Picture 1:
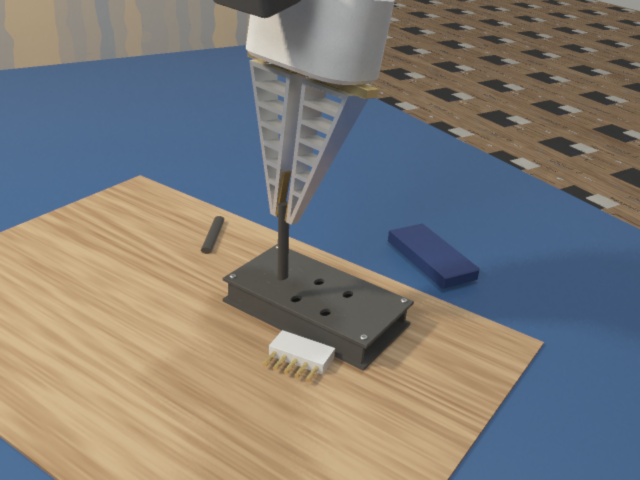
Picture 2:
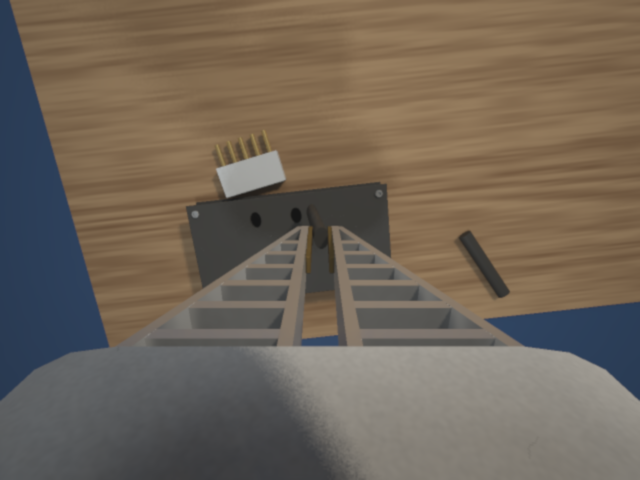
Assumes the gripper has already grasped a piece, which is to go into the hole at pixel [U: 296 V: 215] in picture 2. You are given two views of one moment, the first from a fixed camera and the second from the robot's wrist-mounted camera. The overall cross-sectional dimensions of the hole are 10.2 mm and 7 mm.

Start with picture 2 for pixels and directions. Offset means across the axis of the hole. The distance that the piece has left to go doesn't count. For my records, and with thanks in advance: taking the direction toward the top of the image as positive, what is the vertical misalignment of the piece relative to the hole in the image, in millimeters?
+5 mm

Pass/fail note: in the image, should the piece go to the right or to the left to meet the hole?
To the left

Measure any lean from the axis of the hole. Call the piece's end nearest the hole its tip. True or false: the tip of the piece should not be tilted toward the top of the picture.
True

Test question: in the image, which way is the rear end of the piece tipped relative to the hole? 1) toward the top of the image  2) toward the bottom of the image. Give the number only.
2

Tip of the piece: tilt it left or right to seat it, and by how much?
Right by 4°
